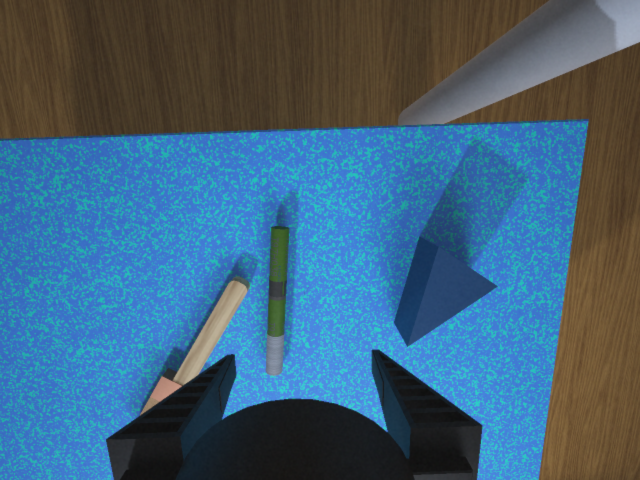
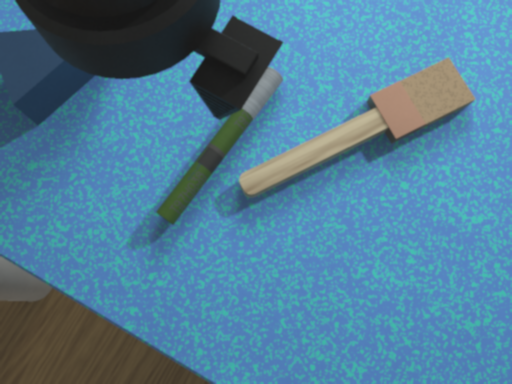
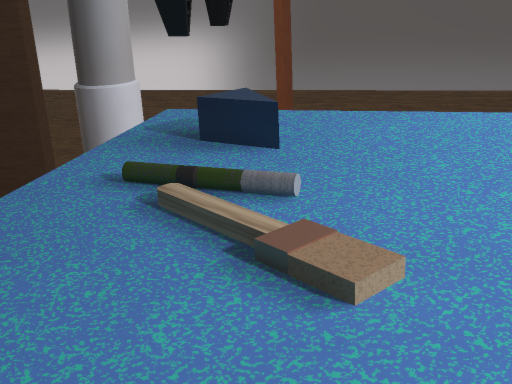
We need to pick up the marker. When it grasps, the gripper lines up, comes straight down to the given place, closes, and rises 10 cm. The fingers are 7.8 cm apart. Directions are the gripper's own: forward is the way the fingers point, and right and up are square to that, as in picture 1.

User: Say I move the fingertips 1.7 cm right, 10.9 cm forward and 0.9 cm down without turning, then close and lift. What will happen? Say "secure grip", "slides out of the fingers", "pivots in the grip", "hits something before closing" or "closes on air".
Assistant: hits something before closing
